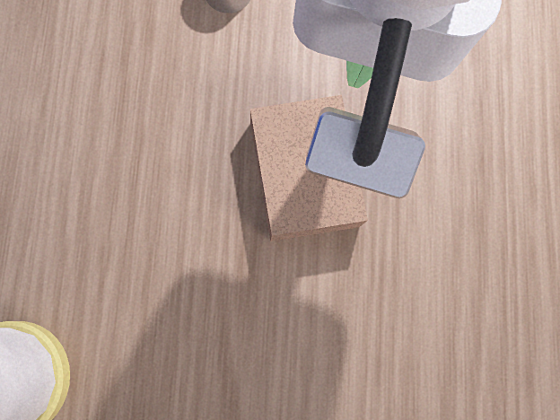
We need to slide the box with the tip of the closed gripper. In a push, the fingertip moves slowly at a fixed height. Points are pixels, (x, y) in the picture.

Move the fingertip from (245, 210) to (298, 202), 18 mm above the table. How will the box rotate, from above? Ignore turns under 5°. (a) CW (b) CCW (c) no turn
b
